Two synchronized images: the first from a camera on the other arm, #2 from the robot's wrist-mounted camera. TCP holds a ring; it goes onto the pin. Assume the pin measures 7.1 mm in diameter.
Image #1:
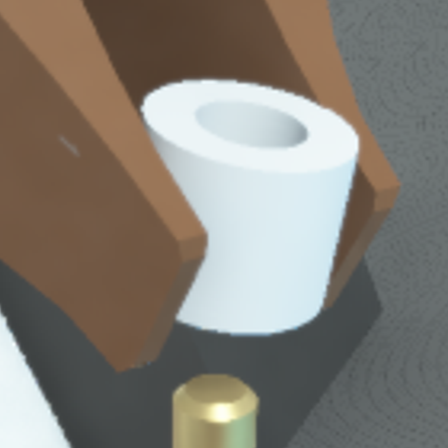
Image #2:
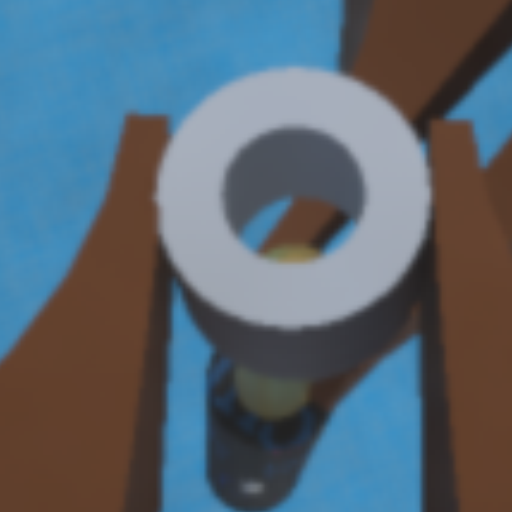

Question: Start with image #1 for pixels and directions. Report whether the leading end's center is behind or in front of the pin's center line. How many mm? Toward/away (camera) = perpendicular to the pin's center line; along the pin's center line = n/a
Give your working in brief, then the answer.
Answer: Leading end at [223, 283], pin at [215, 389]
Gap along the axis ≈ 9.8 mm
Pushed straight on, it lands at [219, 391]
Its miss has a component of 2.7 px toward the viewer
Scale that way ≈ 5.96 px/mm
Offset = 2.7 / 5.96 = 0.5 mm
=> in front, 0.5 mm
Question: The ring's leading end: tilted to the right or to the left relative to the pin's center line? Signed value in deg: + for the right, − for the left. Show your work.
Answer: Leading end at [223, 283]
10 mm back along its center line: [244, 164]
If it were straight, that would be at [226, 160]
The difference has a component of 18.1 px to the right
At about 13.39 px/mm, that's 18.1 / 13.39 = 1.4 mm
Its back end leans asin(1.4 / 10) = 8° that way, so its leading end points to the left
=> -8
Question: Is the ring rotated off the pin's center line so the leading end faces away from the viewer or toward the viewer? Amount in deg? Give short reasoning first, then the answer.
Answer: Leading end at [223, 283]
10 mm back along its center line: [244, 164]
If it were straight, that would be at [226, 160]
The difference has a component of 2.0 px toward the viewer
At about 4.9 px/mm, that's 2.0 / 4.9 = 0.4 mm
Its back end leans asin(0.4 / 10) = 2° that way, so its leading end points away from the viewer
=> away, 2 degrees
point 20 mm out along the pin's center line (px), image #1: [221, 154]
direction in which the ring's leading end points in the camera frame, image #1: [-0.16, 0.76, 0.63]
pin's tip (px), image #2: [295, 293]
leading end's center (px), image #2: [301, 259]
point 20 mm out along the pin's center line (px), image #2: [308, 238]
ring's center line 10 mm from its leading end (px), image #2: [295, 210]
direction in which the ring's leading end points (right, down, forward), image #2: [-0.01, 0.40, 0.92]
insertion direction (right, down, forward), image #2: [-0.09, 0.29, 0.95]
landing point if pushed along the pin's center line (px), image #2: [295, 285]
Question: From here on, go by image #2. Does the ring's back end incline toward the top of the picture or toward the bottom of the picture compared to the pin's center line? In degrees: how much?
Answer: up, 7 degrees
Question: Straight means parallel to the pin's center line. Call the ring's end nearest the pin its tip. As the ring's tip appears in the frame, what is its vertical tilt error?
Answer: Tip tilted down
